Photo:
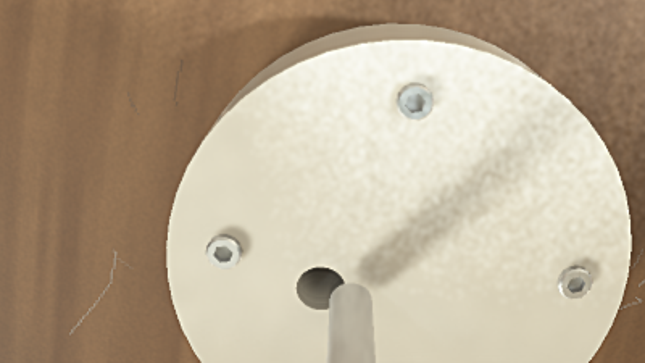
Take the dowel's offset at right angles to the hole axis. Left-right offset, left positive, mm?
-4.0 mm
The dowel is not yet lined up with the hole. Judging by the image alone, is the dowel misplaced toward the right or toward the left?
Toward the right
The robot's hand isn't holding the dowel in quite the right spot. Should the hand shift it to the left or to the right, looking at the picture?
It should shift it to the left.
